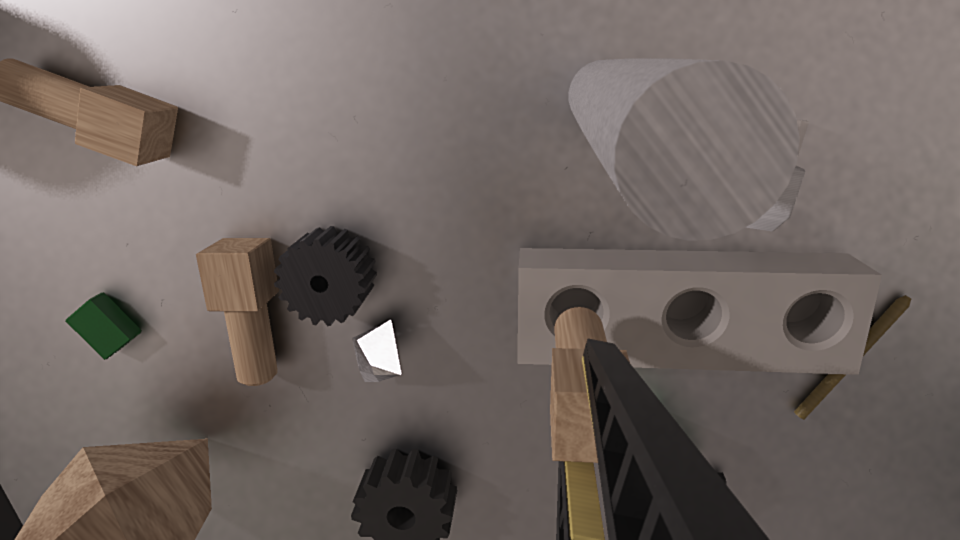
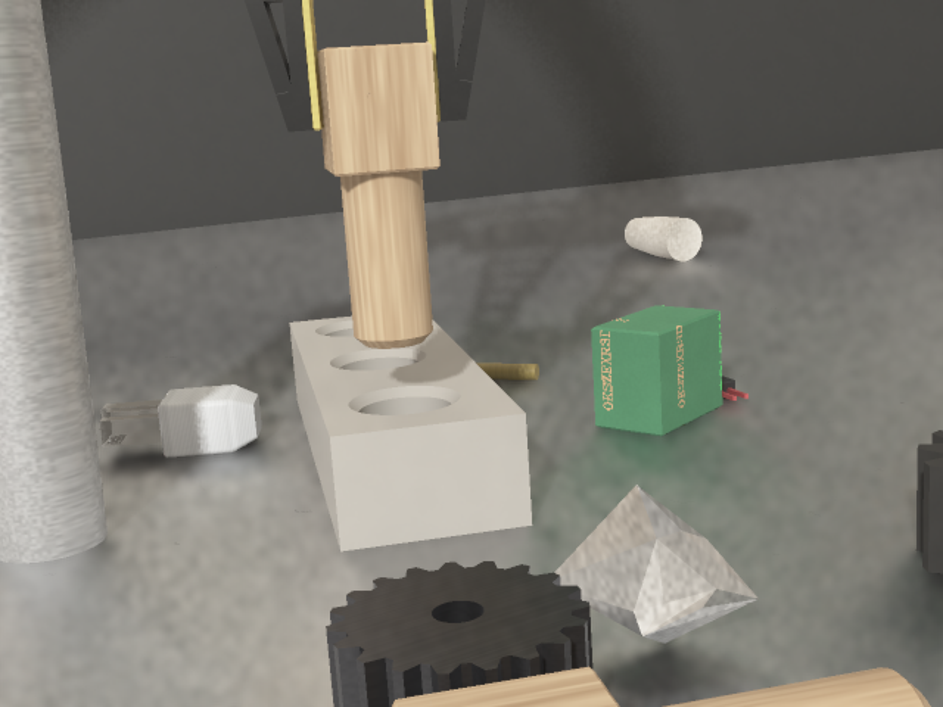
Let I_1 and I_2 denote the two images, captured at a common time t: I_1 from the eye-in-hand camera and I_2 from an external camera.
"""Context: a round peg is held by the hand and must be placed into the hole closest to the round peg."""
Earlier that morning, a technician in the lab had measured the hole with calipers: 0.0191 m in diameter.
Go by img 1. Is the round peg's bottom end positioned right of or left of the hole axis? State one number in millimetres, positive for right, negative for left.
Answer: -0.2

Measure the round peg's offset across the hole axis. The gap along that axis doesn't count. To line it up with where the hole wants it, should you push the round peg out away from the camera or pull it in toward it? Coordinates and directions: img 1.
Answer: Push out

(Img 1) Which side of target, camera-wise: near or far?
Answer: Near.

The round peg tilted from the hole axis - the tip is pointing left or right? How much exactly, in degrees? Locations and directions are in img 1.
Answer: 0°
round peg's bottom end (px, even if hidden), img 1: (578,326)
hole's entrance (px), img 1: (576,314)
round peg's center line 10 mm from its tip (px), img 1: (580,340)
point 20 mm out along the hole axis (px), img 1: (581,340)
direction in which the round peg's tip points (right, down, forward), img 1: [0.08, -0.34, 0.94]
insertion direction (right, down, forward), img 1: [0.08, -0.34, 0.94]
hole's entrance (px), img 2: (404,399)
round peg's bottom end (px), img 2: (394,342)
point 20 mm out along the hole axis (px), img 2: (396,303)
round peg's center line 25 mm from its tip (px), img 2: (384,218)
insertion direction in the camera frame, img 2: [0.07, 0.97, 0.22]
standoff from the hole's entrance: 12.2 mm
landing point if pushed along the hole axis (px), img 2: (399,401)
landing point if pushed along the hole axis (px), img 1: (575,311)

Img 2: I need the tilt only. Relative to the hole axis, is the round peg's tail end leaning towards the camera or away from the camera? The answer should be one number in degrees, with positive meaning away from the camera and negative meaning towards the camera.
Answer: 0
